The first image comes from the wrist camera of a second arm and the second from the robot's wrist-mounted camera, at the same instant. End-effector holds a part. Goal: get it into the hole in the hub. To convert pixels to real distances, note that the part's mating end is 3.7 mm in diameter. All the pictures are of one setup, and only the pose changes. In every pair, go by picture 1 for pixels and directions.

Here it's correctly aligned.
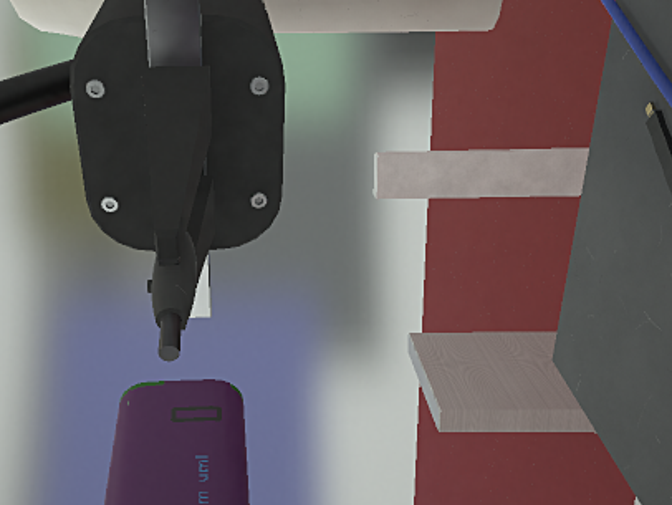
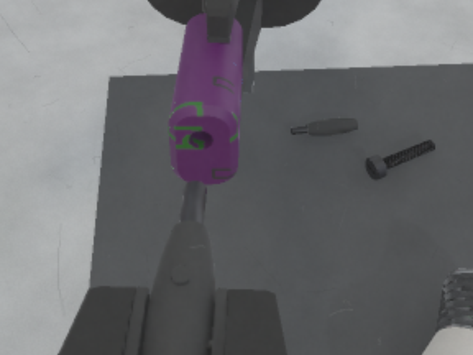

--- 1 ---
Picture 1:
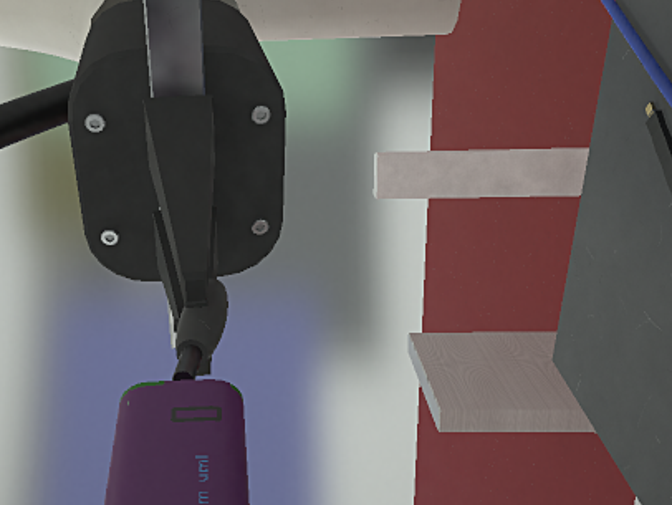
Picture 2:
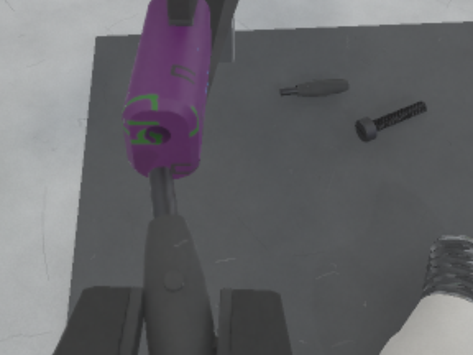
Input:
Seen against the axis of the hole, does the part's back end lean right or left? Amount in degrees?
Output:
right, 9°

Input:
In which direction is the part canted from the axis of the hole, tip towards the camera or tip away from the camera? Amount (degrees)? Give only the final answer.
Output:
towards, 12°
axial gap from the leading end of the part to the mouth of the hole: 5.4 mm

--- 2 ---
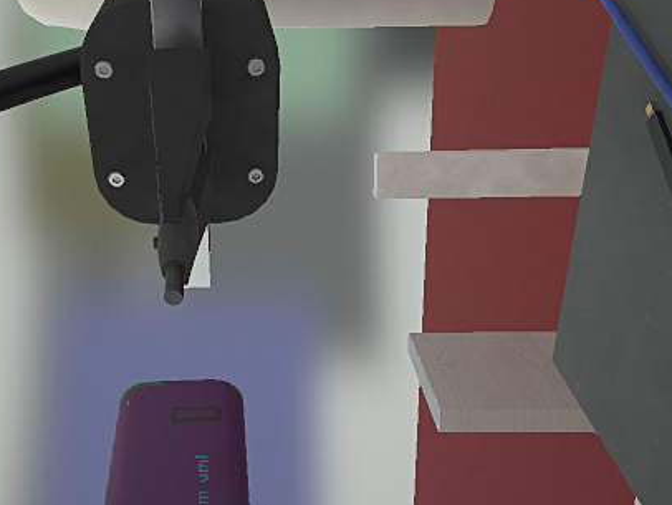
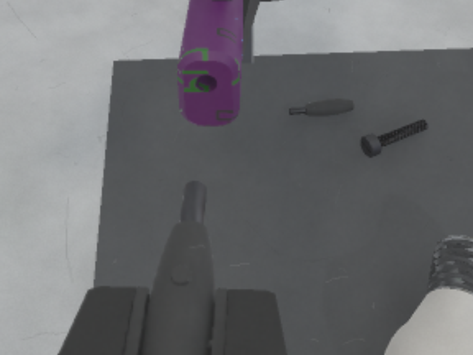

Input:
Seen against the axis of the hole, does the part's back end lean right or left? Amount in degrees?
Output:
0°

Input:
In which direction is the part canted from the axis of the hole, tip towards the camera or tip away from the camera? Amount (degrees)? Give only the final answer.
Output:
0°
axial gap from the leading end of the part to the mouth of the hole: 26.3 mm

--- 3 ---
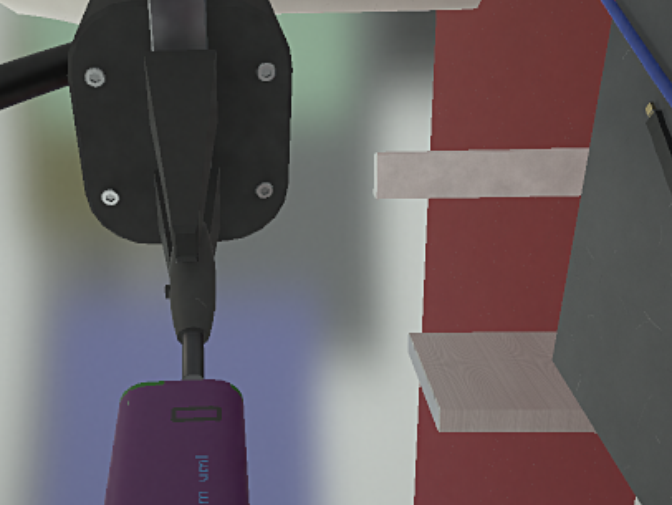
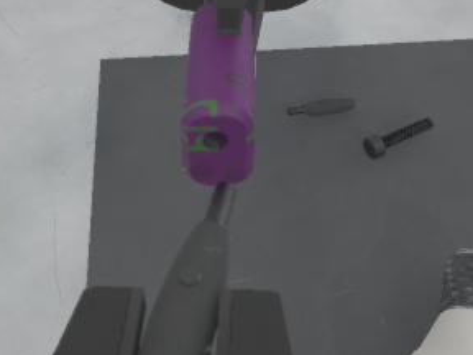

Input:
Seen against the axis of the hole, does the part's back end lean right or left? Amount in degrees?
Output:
left, 2°

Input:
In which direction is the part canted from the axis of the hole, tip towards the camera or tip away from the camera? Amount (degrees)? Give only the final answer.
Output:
away, 13°
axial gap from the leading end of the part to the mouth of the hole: 6.3 mm
